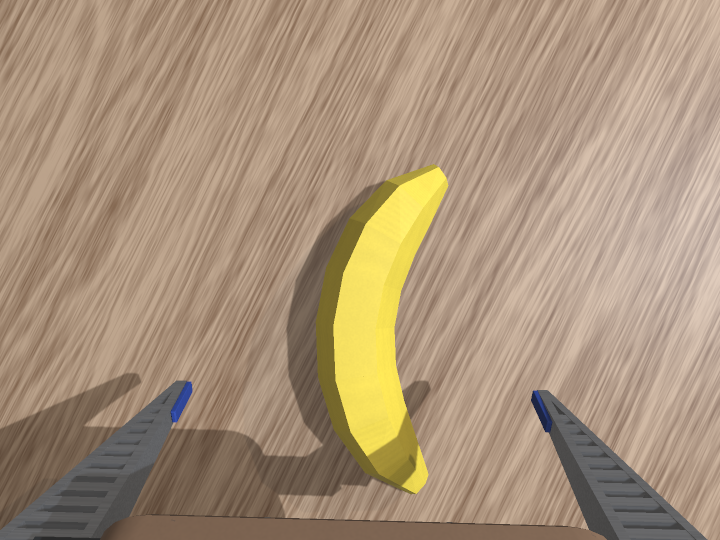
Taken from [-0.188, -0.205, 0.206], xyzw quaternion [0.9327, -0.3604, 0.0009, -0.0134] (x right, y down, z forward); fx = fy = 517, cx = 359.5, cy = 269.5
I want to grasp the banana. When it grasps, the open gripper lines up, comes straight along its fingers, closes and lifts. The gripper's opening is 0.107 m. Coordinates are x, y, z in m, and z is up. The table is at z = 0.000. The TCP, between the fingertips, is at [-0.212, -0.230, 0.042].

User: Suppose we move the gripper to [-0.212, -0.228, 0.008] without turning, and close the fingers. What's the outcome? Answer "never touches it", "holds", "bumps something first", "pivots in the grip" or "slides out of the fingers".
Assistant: holds
